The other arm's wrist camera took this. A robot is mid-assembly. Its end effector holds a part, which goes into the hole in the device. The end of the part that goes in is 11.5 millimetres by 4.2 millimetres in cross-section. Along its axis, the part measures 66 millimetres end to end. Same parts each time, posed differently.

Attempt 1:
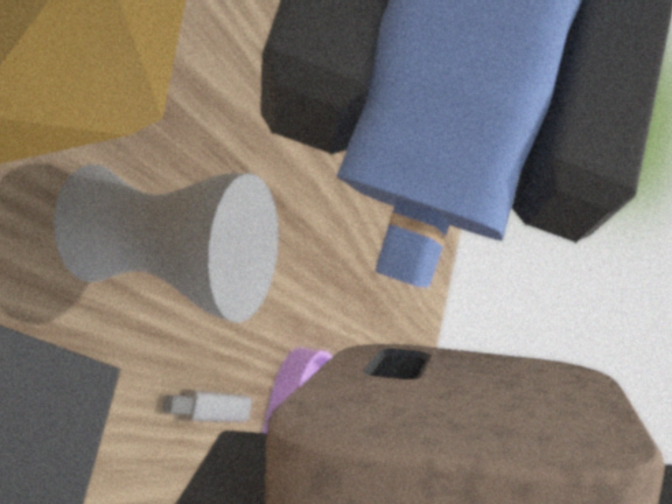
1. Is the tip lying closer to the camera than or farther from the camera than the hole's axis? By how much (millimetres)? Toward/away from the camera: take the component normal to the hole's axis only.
closer, 1 mm

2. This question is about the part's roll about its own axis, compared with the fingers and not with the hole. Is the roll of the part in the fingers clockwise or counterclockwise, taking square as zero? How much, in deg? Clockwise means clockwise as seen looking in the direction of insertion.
clockwise, 14.1°

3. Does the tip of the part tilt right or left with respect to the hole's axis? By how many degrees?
left, 13.6°

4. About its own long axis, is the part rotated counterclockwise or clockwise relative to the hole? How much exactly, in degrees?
clockwise, 2.1°

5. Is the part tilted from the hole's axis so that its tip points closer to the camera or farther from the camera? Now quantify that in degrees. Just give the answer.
closer, 5.3°

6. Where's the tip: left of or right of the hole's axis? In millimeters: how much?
0 mm
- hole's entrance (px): [399, 362]
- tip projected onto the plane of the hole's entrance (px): [396, 366]

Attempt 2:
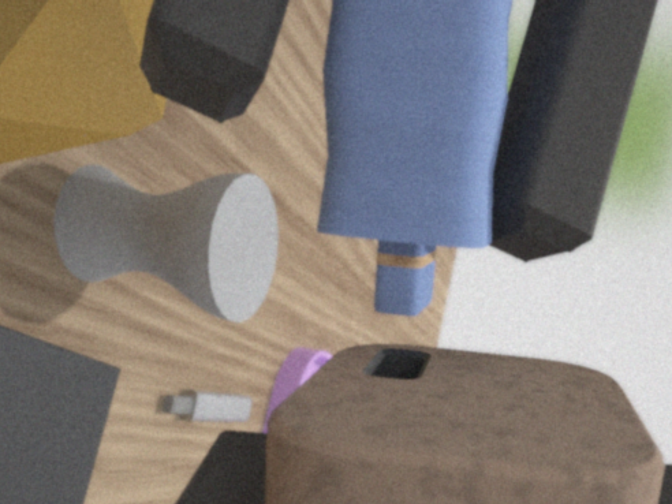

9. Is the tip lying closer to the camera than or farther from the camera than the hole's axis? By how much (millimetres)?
0 mm

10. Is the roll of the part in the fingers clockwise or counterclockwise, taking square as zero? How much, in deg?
clockwise, 28.0°

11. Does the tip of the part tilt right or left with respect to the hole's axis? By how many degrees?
0.0°

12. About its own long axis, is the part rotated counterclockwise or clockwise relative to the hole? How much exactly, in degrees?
clockwise, 2.4°

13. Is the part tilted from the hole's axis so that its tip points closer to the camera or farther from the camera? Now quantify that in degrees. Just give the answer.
0.0°

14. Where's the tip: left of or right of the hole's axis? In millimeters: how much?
0 mm
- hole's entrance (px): [399, 362]
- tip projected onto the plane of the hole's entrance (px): [400, 362]

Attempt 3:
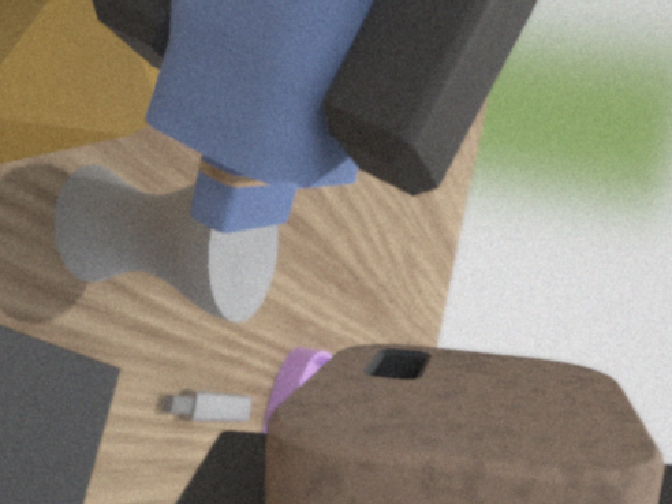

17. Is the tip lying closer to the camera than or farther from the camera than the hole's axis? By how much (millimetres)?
farther, 3 mm

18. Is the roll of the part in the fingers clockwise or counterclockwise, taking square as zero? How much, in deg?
0.0°

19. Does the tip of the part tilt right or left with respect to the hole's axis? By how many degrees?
left, 14.2°

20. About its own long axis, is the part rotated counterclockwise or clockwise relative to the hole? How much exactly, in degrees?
clockwise, 15.2°

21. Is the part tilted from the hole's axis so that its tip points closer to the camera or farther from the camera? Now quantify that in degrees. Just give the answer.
farther, 13.9°

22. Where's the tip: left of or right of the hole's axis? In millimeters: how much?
left, 16 mm
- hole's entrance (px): [399, 362]
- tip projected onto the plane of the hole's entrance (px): [239, 347]

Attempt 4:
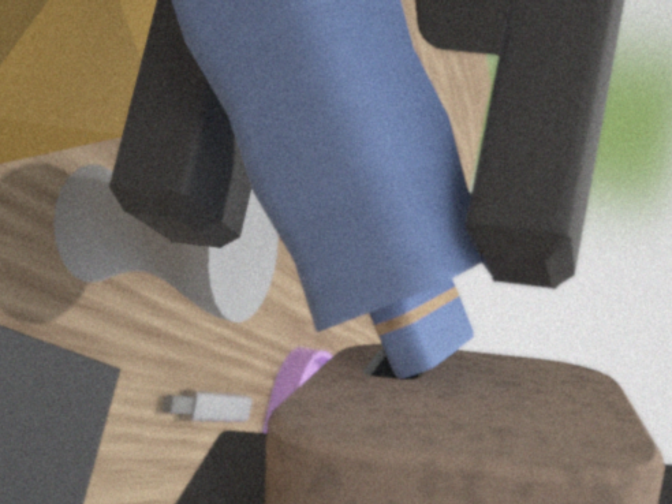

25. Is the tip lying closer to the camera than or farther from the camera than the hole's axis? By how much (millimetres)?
closer, 3 mm

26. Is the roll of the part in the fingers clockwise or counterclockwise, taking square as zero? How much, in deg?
clockwise, 9.3°

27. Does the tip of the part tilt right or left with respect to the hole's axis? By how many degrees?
right, 27.4°

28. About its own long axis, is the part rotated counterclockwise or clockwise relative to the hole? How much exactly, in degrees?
clockwise, 21.5°

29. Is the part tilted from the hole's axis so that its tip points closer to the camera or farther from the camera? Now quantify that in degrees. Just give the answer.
closer, 4.7°

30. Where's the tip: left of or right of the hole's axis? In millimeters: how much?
right, 4 mm
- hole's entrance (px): [399, 362]
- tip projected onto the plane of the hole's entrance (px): [436, 373]

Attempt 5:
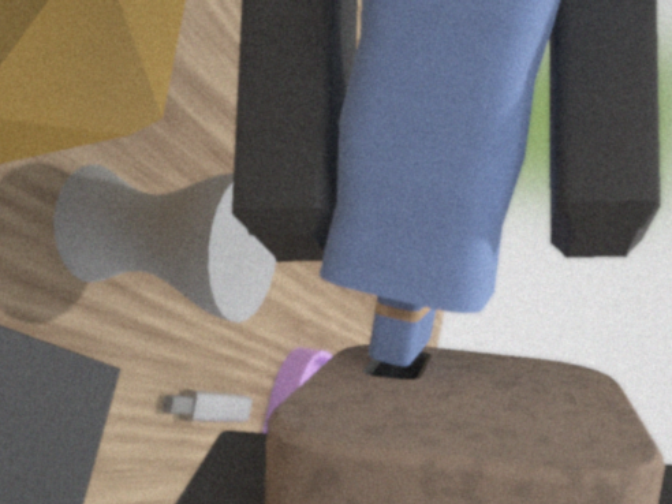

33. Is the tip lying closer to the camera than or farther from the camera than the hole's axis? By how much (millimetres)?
0 mm

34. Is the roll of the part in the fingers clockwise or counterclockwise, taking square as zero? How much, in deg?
clockwise, 6.0°

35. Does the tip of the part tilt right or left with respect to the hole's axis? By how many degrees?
left, 5.8°

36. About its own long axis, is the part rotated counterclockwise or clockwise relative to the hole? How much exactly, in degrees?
clockwise, 5.3°

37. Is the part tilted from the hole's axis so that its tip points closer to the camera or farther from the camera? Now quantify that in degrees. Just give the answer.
farther, 5.0°

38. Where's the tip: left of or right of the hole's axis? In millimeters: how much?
0 mm
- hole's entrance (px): [399, 362]
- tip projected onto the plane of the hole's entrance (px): [399, 362]

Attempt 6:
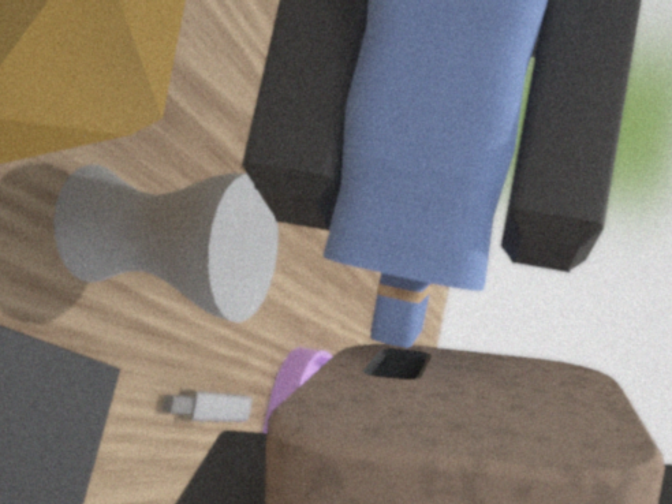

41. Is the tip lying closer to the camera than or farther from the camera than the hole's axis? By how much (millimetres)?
farther, 2 mm

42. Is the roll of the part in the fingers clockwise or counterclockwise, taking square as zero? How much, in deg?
0.0°

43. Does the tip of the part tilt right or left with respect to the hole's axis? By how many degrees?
left, 6.6°

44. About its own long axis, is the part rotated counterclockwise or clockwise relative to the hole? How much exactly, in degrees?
0.0°

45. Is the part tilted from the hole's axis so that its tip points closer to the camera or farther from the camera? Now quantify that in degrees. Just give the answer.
closer, 0.7°

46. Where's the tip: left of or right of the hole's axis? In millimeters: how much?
0 mm
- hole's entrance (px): [399, 362]
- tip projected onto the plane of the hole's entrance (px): [395, 359]

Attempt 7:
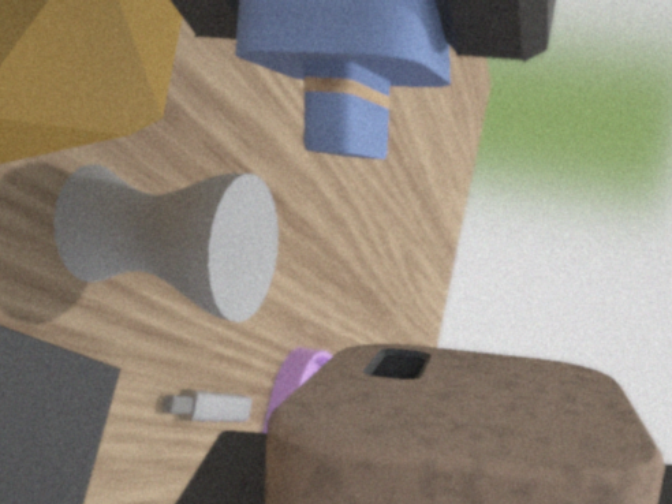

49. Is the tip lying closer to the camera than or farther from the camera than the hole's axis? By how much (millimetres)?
closer, 4 mm

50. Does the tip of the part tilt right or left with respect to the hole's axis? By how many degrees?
right, 1.5°

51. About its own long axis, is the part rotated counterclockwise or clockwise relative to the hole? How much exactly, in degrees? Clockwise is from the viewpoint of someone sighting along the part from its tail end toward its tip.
clockwise, 7.7°

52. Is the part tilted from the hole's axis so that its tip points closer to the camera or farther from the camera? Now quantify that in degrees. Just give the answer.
farther, 0.2°

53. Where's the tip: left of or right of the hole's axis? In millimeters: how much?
left, 6 mm
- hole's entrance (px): [399, 362]
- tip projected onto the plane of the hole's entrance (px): [337, 368]

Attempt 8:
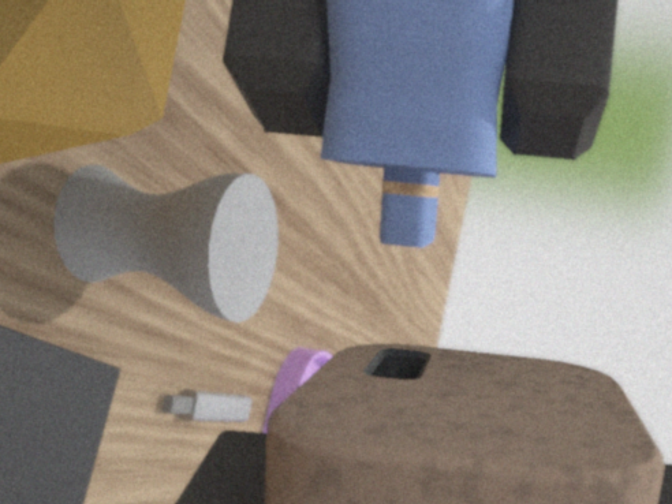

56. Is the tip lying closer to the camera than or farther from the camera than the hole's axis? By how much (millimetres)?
0 mm

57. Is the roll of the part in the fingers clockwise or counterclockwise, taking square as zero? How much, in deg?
0.0°

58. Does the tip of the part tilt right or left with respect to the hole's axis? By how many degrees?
0.0°

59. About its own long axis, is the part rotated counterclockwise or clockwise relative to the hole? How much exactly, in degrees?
0.0°

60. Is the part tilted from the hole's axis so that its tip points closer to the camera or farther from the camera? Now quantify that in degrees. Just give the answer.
0.0°

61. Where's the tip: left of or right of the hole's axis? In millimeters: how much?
0 mm
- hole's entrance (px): [399, 362]
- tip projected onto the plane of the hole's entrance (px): [399, 362]
